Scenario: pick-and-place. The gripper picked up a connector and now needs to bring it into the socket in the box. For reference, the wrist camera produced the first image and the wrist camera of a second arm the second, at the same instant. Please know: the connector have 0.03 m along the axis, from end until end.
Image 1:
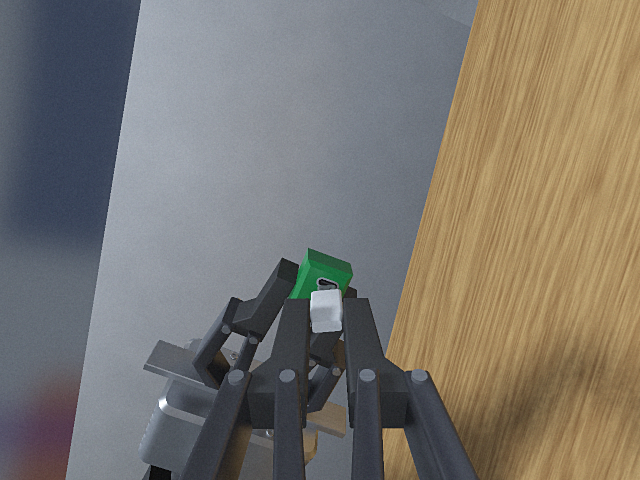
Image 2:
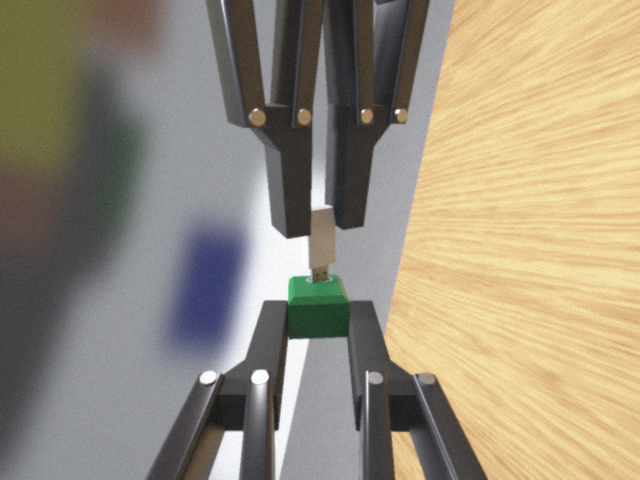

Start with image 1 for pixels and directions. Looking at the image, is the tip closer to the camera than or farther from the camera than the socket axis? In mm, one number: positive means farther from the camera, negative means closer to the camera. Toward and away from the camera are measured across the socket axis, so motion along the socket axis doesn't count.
1
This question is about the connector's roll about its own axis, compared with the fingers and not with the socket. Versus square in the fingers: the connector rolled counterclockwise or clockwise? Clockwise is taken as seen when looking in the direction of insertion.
Counterclockwise
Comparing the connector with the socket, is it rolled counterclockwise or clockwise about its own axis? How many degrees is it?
Counterclockwise, 28°
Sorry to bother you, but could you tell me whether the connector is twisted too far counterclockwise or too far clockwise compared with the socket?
Counterclockwise
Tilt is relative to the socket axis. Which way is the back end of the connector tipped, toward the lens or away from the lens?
Away from the lens
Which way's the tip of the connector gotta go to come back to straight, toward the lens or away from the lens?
Away
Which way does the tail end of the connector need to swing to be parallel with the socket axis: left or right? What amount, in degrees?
Right, 2°
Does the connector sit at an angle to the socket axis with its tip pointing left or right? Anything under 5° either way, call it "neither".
neither
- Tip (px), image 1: (326, 287)
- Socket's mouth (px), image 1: (327, 284)
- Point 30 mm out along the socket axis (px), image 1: (330, 319)
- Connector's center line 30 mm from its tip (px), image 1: (326, 326)
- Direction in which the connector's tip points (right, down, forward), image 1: [0.01, -0.37, 0.93]
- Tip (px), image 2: (319, 280)
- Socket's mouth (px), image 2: (319, 279)
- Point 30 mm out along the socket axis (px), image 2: (318, 207)
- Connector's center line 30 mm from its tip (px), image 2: (318, 208)
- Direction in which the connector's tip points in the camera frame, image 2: [0.02, 0.95, 0.30]
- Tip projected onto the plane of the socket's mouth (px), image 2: (319, 280)
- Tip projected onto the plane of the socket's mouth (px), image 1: (326, 287)
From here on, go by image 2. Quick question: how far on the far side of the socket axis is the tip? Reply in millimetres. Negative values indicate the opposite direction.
-2
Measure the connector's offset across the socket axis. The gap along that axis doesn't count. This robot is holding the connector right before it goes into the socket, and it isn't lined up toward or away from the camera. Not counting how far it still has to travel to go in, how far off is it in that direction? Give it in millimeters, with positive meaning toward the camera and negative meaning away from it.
+2 mm
